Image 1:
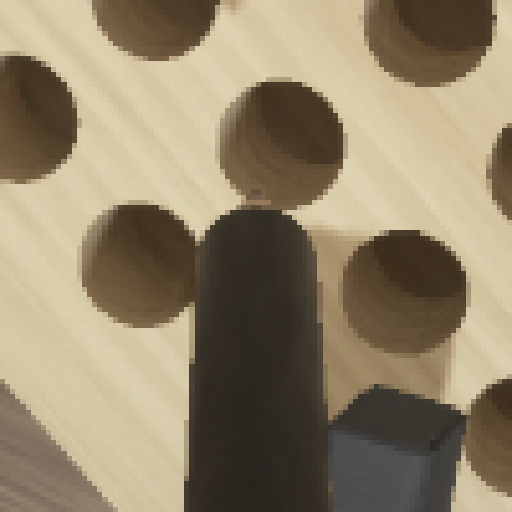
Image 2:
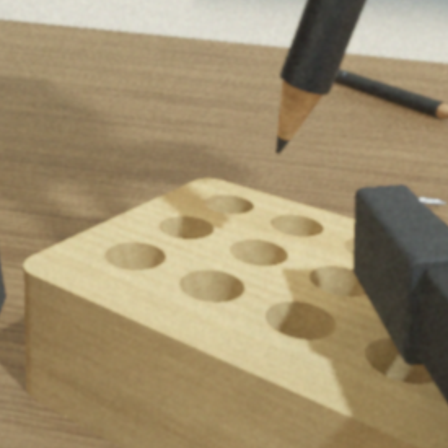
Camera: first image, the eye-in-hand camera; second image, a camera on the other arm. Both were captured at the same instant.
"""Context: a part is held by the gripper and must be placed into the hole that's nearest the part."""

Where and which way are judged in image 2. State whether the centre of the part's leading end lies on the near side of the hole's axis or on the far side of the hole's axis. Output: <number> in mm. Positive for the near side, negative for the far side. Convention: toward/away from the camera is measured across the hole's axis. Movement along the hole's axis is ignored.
0.1
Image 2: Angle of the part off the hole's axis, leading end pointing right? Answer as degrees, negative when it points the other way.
-13
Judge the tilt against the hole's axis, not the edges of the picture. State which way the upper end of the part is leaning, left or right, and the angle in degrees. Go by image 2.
Right, 13 degrees
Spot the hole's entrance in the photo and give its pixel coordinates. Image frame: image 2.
[258, 252]
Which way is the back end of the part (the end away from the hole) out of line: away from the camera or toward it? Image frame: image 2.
Toward it
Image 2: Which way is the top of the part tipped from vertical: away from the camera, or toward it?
toward
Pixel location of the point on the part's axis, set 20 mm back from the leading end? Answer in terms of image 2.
[312, 62]
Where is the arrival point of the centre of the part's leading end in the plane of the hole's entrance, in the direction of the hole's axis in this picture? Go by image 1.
[294, 153]
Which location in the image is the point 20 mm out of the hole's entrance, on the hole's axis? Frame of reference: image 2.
[268, 165]
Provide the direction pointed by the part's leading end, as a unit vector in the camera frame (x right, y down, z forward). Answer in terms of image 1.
[-0.01, -0.50, 0.86]
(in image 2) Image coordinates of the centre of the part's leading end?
[277, 153]
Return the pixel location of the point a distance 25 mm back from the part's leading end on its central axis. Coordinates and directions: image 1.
[256, 307]
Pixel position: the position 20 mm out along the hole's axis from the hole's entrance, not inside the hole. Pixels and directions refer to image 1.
[246, 182]
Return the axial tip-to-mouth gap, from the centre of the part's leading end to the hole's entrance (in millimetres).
23.0
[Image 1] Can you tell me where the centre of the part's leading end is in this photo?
[255, 196]
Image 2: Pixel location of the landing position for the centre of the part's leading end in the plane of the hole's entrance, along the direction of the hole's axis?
[265, 253]
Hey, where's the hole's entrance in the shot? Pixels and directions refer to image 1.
[280, 145]
